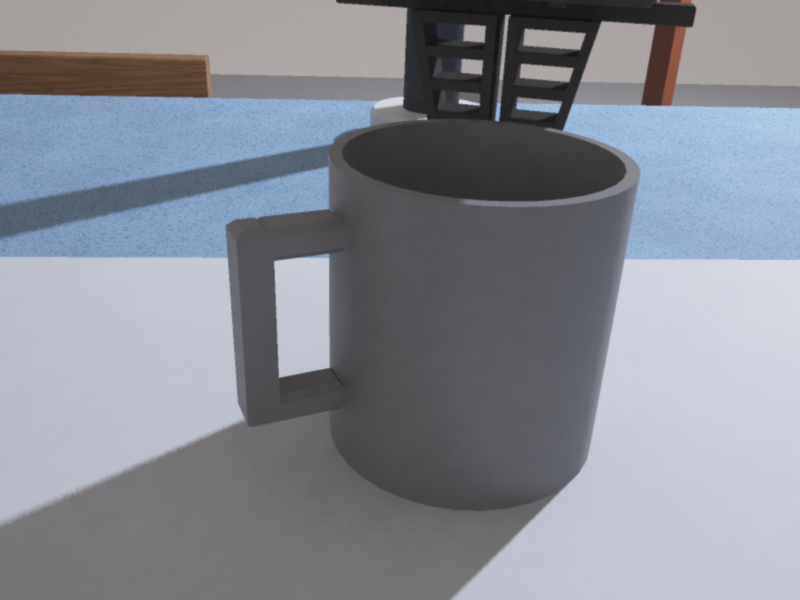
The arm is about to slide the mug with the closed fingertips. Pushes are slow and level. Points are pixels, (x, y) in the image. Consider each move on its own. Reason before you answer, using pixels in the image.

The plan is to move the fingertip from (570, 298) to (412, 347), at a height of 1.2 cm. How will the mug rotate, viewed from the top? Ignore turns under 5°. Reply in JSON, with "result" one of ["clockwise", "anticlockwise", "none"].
Center of mass: (450, 323)
Looking along the push, its line passes 2.8 cm right of the center of mass.
Pushing on the right turns it counterclockwise.
Answer: {"result": "anticlockwise"}

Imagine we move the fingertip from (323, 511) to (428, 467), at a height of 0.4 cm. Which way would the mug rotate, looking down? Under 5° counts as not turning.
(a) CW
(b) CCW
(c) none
Center of mass: (450, 323)
Looking along the push, its line passes 1.9 cm right of the center of mass.
Pushing on the right turns it counterclockwise.
Answer: b
